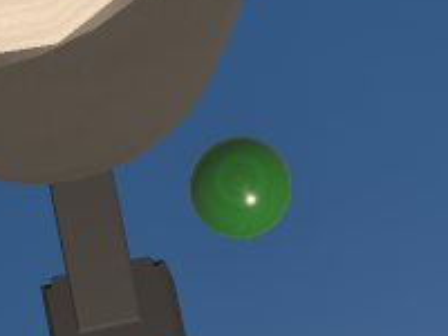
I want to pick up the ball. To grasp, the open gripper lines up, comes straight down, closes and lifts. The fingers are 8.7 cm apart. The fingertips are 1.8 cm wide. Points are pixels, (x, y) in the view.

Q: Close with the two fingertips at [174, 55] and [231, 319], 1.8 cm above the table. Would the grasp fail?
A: No
